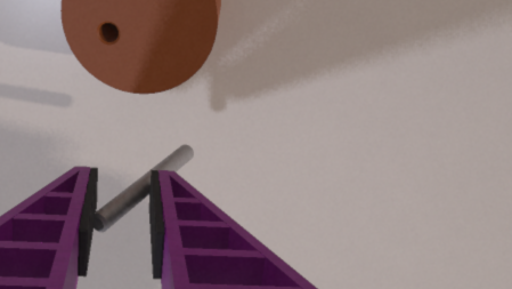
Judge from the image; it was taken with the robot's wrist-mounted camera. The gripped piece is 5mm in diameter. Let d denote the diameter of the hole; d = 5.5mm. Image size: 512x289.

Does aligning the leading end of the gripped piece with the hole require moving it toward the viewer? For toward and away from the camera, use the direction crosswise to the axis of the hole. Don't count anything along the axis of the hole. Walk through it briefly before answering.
Tip at x=187, y=151, hole at x=108, y=33
Gap along the axis ≈ 0.8 mm
Pushed straight in, it lands at x=187, y=150
Its miss has a component of 83.3 px away from the viewer
Scale that way ≈ 3.16 px/mm
Offset = 83.3 / 3.16 = 26.4 mm
So: yes

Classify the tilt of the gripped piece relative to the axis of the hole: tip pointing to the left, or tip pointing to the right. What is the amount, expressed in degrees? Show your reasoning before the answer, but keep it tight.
Tip at x=187, y=151
30 mm back along its center line: x=137, y=191
If it were straight, that would be at x=176, y=208
The difference has a component of 41.9 px to the left
At about 3.83 px/mm, that's 41.9 / 3.83 = 10.9 mm
Its back end leans asin(10.9 / 30) = 21° that way, so its tip points to the right
So: right, 21 degrees

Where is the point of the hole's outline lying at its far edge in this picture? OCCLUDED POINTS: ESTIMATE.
x=105, y=42

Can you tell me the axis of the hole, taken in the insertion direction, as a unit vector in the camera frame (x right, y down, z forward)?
[0.13, -0.54, 0.83]

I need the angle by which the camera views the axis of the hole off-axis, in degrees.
23 degrees

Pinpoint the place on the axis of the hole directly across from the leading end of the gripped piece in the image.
x=107, y=34

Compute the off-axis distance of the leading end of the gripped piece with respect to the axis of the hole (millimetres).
41.8 mm
